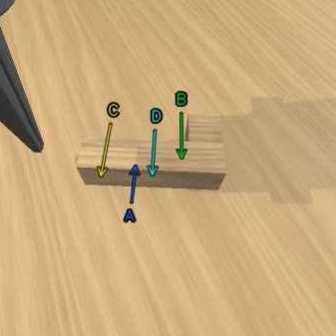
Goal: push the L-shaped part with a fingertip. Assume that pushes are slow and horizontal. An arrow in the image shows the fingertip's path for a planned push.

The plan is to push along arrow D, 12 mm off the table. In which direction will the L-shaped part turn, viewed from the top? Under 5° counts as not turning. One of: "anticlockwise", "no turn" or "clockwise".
anticlockwise
